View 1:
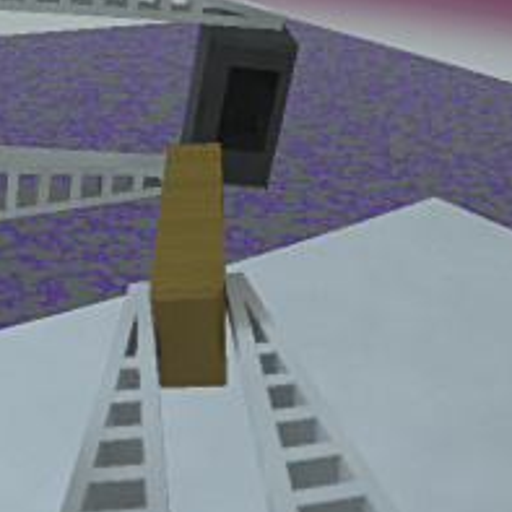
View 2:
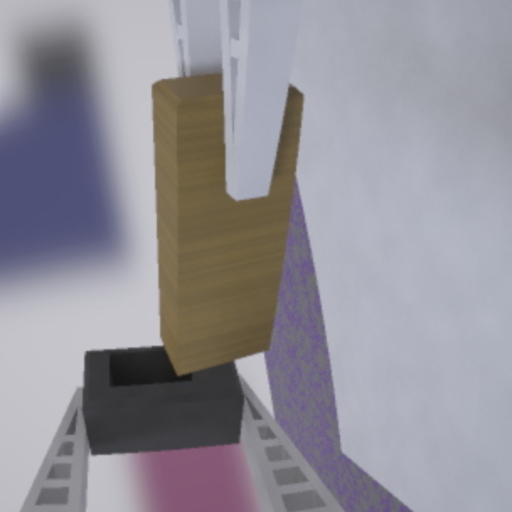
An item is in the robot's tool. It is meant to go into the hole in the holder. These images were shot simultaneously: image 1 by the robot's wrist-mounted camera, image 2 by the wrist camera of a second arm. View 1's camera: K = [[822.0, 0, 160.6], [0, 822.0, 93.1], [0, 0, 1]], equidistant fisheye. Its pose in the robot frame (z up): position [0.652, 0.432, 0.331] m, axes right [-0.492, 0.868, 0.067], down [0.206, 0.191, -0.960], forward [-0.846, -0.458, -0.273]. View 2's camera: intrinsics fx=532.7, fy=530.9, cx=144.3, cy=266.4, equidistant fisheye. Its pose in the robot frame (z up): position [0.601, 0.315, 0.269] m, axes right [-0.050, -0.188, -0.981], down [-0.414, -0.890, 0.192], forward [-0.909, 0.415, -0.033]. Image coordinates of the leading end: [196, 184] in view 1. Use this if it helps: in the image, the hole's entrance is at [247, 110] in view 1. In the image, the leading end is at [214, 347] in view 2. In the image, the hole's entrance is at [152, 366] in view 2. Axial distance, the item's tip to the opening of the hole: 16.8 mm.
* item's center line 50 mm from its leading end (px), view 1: [191, 295]
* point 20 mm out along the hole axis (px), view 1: [259, 141]
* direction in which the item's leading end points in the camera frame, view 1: [0.06, -0.35, 0.93]
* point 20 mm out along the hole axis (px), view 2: [148, 310]
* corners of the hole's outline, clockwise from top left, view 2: [109, 353], [191, 347], [198, 380], [109, 387]
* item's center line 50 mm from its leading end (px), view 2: [224, 164]
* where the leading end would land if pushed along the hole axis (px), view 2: [212, 394]
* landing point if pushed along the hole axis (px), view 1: [190, 155]
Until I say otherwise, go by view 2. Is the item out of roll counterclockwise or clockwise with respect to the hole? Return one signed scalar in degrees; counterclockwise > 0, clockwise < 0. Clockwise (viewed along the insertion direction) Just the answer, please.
+13
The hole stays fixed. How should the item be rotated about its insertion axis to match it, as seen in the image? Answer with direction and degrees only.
clockwise 13 degrees
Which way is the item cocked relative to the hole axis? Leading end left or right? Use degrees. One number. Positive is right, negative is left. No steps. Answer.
-1
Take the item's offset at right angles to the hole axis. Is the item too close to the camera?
Yes.
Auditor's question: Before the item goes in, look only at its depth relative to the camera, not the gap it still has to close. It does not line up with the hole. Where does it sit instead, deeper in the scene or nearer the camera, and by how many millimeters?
Nearer the camera, 11 mm
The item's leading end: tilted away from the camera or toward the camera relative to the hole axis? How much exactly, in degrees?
away, 7°
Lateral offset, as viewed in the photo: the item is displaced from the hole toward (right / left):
Right
